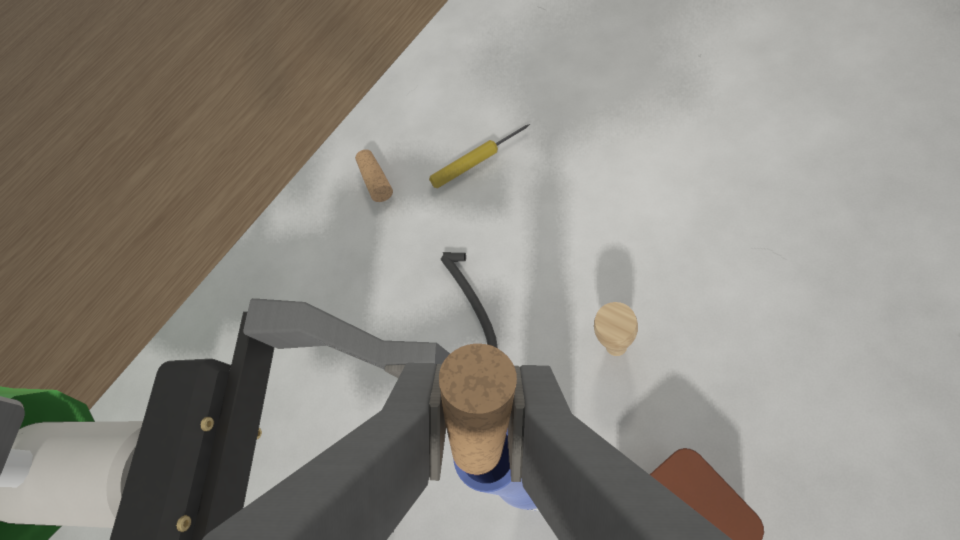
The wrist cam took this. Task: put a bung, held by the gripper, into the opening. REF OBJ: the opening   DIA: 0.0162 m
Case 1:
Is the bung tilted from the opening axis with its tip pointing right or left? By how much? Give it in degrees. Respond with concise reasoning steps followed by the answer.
Tip at [476, 449]
30 mm back along its center line: [477, 400]
If it were straight, that would be at [443, 433]
The difference has a component of 30.8 px right
At about 4.25 px/mm, that's 30.8 / 4.25 = 7.2 mm
Its tail end leans asin(7.2 / 30) = 14° that way, so its tip points left
Answer: Left, 14°
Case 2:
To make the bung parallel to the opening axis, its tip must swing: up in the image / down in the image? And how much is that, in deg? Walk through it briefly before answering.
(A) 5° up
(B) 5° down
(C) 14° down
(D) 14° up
Tip at [476, 449]
30 mm back along its center line: [477, 400]
If it were straight, that would be at [443, 433]
The difference has a component of 33.6 px up in the image
At about 4.51 px/mm, that's 33.6 / 4.51 = 7.5 mm
Its tail end leans asin(7.5 / 30) = 14° that way, so its tip points down in the image
Answer: D
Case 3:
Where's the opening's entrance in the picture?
[486, 454]
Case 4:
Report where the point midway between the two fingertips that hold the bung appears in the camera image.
[477, 398]
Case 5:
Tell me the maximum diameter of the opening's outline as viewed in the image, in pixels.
58 px
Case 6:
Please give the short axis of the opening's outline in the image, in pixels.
53 px
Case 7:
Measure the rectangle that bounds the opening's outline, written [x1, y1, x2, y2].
[460, 425, 513, 483]
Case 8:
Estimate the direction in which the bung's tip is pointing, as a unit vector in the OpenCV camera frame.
[-0.02, 0.63, 0.77]
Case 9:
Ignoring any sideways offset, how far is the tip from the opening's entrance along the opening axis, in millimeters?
Hard to tell from nearly end-on: probably 0 to 16 mm. A side view would settle it.
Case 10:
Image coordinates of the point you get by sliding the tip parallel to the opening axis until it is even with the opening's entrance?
[486, 453]
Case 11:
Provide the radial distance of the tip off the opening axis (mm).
0.2 mm
